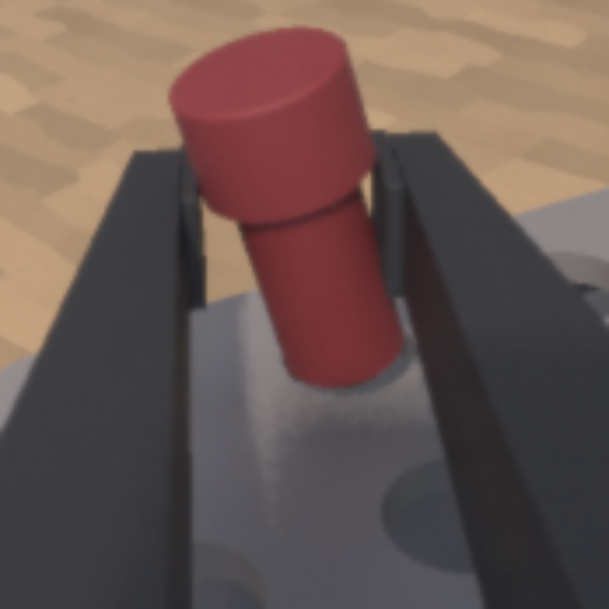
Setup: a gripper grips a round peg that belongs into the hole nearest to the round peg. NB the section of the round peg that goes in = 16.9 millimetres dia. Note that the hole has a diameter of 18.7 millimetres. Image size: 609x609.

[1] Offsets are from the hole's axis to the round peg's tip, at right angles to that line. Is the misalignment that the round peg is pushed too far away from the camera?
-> No

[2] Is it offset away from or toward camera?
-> Toward

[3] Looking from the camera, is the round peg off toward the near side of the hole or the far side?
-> Near side

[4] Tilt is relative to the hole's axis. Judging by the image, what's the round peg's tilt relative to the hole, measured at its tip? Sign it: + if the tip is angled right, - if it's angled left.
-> 9.1°

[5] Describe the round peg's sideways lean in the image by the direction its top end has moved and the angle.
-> Left, 9.1°

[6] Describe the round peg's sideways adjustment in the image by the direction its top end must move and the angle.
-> Right, 9.1°
